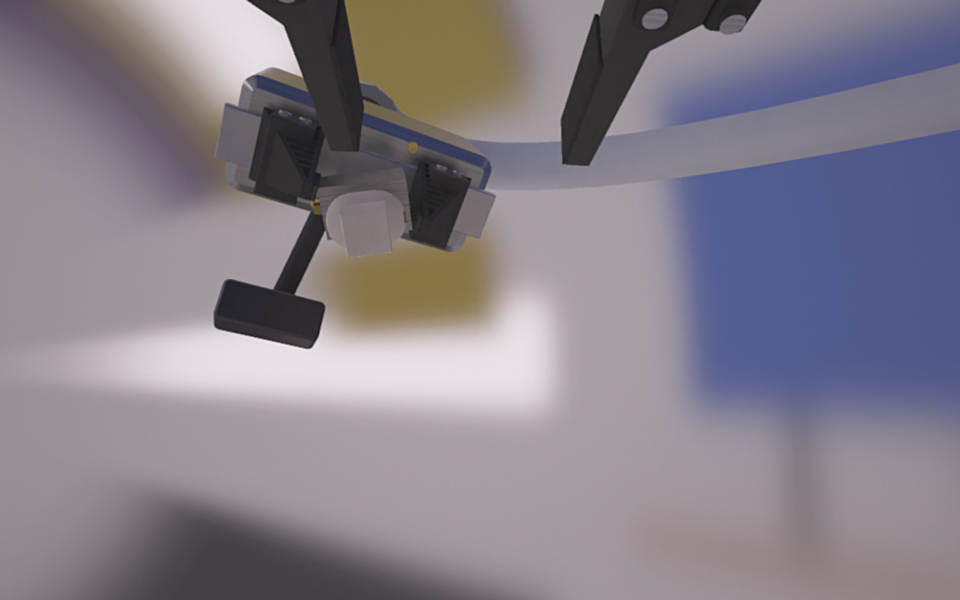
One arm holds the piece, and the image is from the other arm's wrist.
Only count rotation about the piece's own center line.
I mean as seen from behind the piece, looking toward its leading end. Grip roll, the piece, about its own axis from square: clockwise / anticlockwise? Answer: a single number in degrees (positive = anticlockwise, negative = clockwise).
-25
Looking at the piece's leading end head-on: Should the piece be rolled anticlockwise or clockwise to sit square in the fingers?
Clockwise
